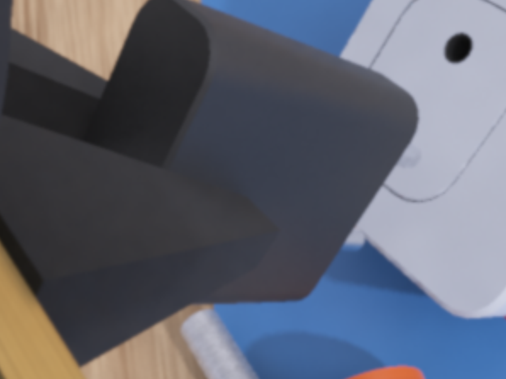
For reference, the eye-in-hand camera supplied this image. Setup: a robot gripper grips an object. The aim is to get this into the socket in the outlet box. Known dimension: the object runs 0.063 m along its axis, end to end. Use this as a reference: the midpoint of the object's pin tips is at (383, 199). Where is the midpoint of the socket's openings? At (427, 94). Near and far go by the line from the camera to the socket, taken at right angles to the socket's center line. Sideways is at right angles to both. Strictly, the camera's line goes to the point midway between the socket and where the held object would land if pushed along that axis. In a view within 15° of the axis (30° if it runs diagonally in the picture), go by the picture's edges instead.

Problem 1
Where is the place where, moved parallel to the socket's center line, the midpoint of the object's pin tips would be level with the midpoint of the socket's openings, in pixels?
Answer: (397, 201)
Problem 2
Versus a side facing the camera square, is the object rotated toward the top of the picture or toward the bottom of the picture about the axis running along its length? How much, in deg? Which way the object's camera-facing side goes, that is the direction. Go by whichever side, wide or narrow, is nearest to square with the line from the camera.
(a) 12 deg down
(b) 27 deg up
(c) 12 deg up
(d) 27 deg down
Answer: d
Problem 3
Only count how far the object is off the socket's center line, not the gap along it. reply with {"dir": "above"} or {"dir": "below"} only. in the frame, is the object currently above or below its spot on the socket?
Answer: {"dir": "below"}
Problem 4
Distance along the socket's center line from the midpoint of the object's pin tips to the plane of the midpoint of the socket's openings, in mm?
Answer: 5.1 mm
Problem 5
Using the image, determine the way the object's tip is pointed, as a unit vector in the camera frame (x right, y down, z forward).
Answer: [0.71, 0.00, 0.71]
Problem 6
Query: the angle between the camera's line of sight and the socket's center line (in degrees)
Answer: 31 deg
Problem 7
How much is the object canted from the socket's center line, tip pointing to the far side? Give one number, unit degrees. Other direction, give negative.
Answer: 0
